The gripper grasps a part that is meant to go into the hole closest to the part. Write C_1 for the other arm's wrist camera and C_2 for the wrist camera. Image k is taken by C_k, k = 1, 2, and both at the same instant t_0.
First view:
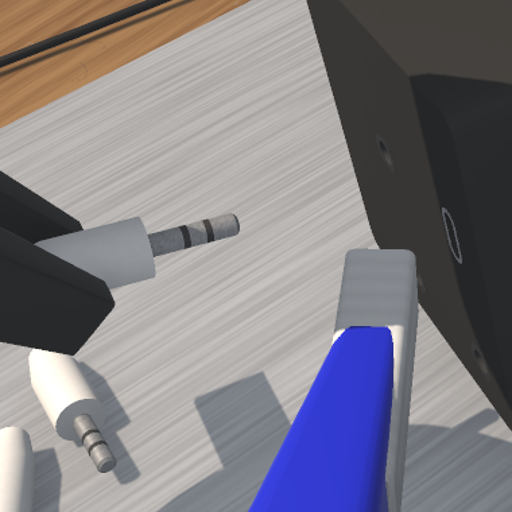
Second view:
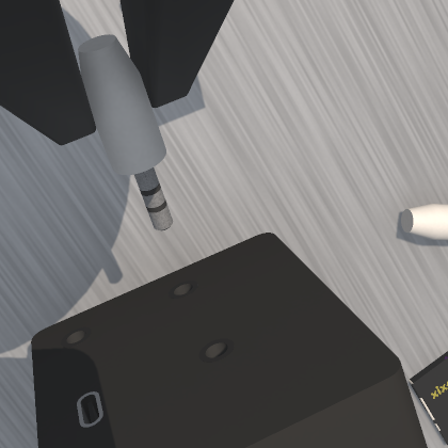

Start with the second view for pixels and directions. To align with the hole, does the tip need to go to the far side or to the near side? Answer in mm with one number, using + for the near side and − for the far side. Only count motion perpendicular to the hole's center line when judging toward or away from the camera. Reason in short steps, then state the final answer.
The second view: tip at (164, 226), hole at (216, 350)
The first view: tip at (237, 223), hole at (385, 153)
Let g be the gap along the axis, d the offset away from the second view's camera, and s the offset to the right in the second view
s ≈ -0.9 mm
In the second view it looks 22.0 mm out along the axis: 0.85 g + 0.52 d = 22.0
In the first view it looks 0.8 mm across the axis (down is positive): 0.74 d - 0.67 s = 0.8
Solving: g = 25.7 mm, d = 0.3 mm
Final answer: 0.3
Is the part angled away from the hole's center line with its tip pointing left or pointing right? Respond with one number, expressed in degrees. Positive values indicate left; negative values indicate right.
1
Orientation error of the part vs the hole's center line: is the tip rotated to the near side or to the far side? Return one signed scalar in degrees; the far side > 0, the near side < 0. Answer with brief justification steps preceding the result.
If it were straight, the part would be seen about 68° from end-on
It's seen about 57° from end-on
Its tail end leans 68 - 57 = 11° to the near side, so its tip points to the far side
Final answer: 11
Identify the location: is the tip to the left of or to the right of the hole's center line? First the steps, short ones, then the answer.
Tip at (164, 226), hole at (216, 350)
Gap along the axis ≈ 25.6 mm
Pushed straight in, it lands at (211, 351)
Its miss has a component of 4.9 px left
Scale that way ≈ 5.61 px/mm
Offset = 4.9 / 5.61 = 0.9 mm
Final answer: Left
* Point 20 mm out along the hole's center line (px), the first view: (268, 203)
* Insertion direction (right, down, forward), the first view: [0.87, -0.40, 0.28]
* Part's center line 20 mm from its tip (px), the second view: (127, 127)
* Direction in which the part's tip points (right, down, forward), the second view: [0.28, 0.87, 0.42]
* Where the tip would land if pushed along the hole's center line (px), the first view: (388, 157)
